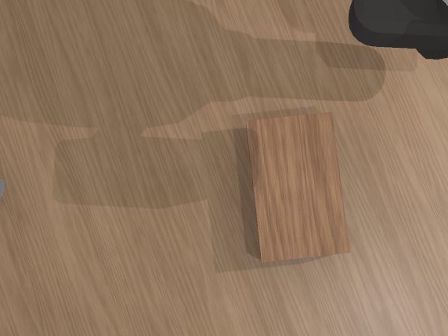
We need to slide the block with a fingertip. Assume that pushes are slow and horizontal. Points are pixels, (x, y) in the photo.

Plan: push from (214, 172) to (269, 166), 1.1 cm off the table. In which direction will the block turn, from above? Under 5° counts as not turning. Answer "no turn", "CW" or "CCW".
CW

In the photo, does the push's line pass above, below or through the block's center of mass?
Above it

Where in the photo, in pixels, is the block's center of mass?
(295, 187)

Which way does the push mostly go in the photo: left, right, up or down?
right
